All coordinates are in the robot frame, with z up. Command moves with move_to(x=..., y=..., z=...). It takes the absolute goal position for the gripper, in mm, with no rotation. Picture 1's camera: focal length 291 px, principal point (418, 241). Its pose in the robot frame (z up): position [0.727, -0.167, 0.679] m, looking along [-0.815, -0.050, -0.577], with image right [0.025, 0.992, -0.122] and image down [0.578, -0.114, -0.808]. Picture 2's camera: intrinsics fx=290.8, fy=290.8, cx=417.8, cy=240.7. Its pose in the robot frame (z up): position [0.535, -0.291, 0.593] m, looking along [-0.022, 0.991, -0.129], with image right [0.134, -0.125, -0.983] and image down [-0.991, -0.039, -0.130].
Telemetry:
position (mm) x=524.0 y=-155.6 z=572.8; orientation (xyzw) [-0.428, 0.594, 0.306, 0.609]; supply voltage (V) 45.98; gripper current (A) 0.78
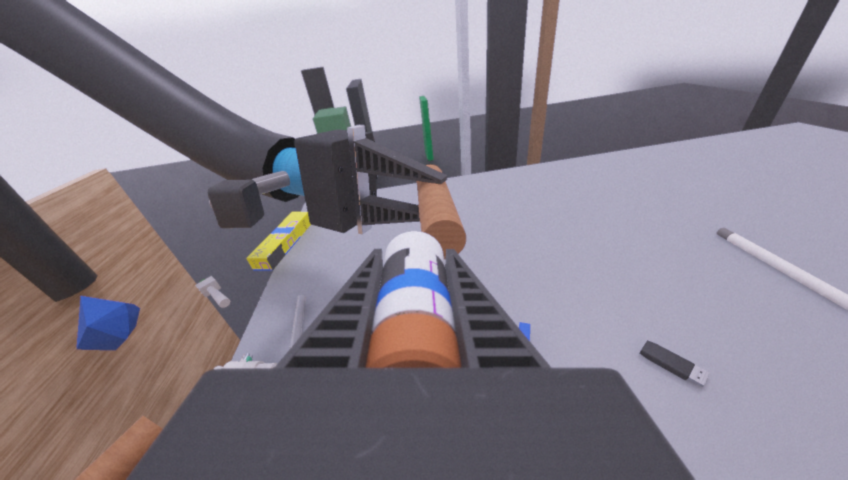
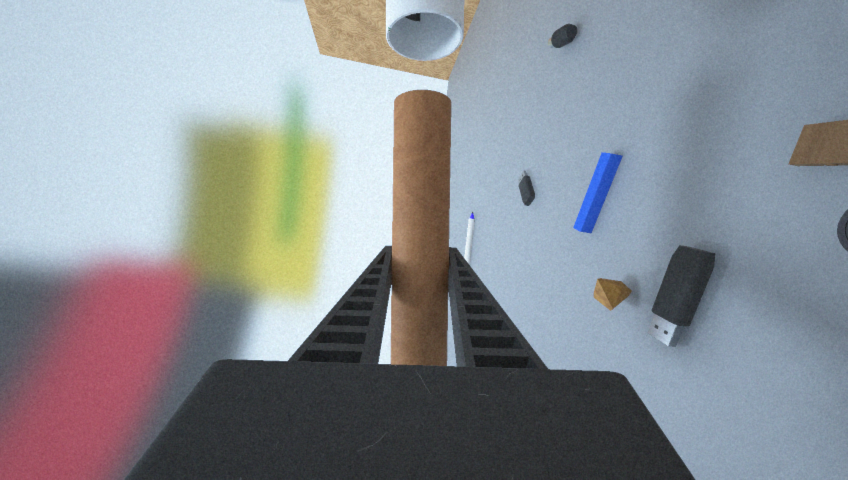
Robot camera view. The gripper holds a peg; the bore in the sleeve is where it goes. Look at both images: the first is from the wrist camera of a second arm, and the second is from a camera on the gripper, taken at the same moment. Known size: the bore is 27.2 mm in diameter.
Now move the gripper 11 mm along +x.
move_to(x=535.0, y=-155.6, z=572.8)
